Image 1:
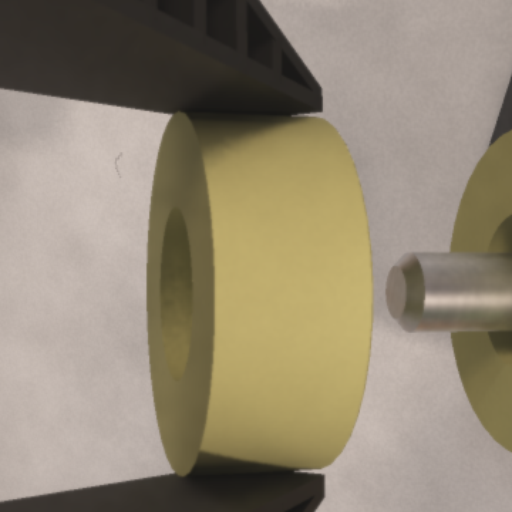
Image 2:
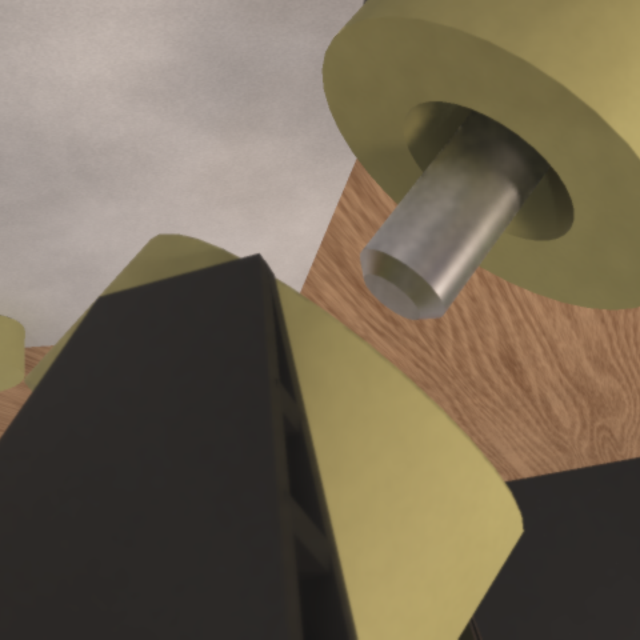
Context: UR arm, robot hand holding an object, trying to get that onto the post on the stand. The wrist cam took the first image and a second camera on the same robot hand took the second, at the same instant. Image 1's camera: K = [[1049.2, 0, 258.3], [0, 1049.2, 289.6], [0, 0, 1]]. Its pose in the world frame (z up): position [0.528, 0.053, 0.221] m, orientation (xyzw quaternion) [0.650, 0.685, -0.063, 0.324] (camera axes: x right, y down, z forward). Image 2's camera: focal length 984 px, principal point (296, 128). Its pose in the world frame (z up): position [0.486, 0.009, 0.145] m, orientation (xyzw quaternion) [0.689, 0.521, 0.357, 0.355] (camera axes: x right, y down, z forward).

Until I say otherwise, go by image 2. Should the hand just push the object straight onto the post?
Yes. It's lined up and straight, so slide it straight on.

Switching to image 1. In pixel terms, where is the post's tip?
(395, 292)

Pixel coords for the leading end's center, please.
(310, 292)

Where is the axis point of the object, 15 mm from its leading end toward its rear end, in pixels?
(183, 293)

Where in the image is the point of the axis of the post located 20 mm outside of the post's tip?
(232, 293)

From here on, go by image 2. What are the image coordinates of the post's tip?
(391, 297)

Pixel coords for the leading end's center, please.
(323, 388)

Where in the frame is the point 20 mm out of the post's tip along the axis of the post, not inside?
(257, 474)

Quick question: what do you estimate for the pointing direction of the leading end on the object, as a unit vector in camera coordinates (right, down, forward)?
[0.61, -0.69, 0.39]

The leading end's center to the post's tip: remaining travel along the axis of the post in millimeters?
11 mm

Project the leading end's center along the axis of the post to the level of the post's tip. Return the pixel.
(391, 297)

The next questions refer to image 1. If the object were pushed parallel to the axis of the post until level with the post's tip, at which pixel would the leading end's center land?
(395, 292)
